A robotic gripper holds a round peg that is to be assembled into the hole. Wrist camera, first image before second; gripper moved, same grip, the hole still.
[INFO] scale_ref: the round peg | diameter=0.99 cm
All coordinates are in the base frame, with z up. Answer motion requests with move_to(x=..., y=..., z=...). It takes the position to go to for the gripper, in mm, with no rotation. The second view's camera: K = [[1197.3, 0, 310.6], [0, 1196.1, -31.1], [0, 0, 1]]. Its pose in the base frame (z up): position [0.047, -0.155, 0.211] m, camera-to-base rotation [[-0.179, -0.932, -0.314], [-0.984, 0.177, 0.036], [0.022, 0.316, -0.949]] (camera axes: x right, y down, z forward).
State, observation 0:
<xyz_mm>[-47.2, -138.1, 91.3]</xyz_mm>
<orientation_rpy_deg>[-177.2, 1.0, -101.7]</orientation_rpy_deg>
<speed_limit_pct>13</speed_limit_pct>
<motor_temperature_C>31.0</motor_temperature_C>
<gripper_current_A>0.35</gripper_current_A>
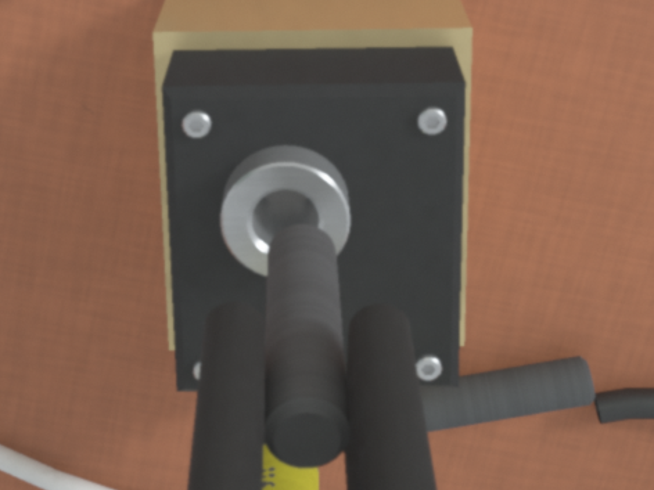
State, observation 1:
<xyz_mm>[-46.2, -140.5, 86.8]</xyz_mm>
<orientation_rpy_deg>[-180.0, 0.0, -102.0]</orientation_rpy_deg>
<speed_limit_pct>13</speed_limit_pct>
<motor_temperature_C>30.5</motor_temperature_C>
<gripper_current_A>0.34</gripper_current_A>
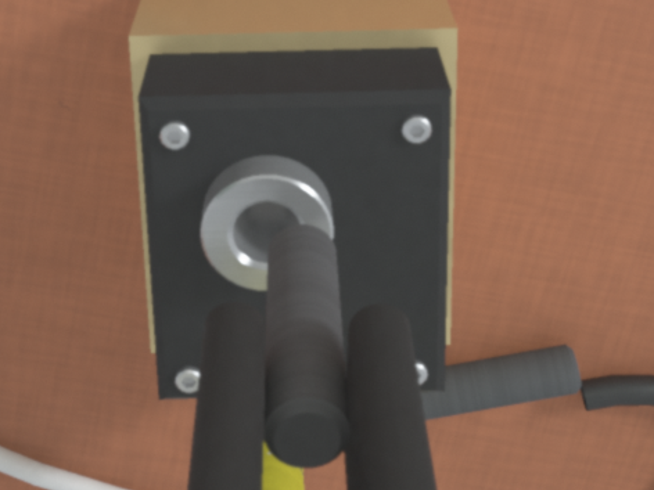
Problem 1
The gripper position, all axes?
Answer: [-46.2, -140.5, 86.8]
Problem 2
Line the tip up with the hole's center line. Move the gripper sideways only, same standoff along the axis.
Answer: move_to(x=-46.5, y=-135.2, z=86.8)
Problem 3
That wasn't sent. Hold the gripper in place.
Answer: move_to(x=-46.2, y=-140.5, z=86.8)
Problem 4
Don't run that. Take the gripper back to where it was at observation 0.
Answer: move_to(x=-47.2, y=-138.1, z=91.3)
